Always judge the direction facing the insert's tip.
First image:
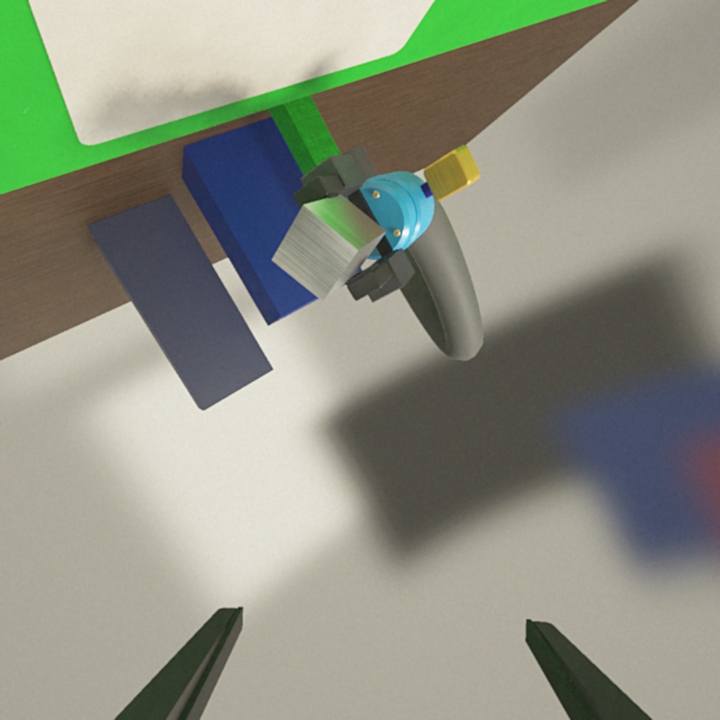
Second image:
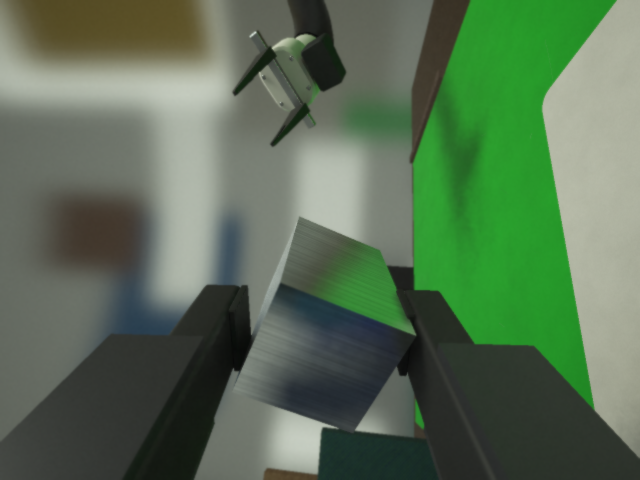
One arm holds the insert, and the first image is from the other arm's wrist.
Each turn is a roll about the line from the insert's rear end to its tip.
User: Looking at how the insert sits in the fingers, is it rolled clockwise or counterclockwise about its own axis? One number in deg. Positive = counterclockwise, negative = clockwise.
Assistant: 22
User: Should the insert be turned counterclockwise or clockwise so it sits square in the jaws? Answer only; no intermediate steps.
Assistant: clockwise
